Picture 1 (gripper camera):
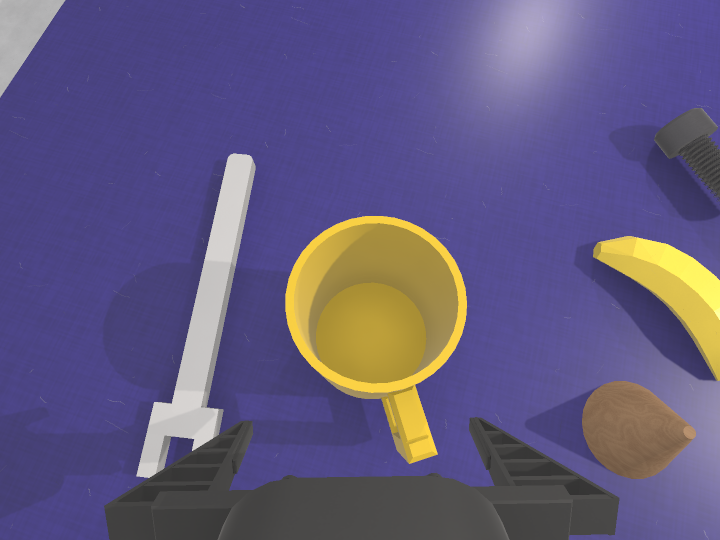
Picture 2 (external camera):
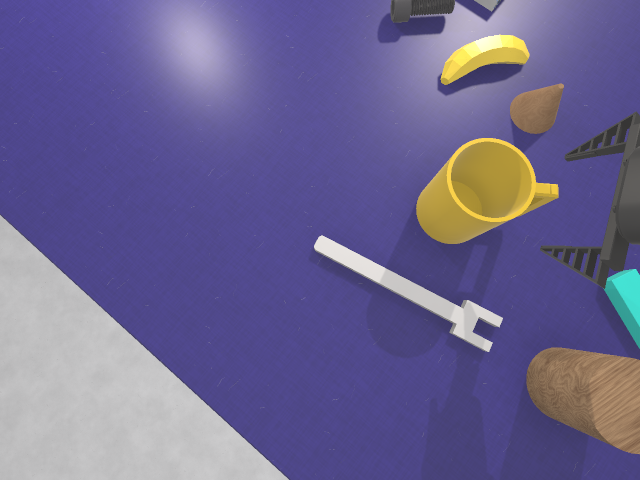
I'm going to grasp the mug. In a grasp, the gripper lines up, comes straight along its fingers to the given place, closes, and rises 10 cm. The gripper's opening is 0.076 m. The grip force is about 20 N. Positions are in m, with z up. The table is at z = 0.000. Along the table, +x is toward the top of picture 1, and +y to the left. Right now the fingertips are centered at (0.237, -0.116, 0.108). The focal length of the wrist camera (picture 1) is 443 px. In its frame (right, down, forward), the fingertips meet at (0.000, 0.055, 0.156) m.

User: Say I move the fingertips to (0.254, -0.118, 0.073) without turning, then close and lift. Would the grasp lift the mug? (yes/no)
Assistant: yes
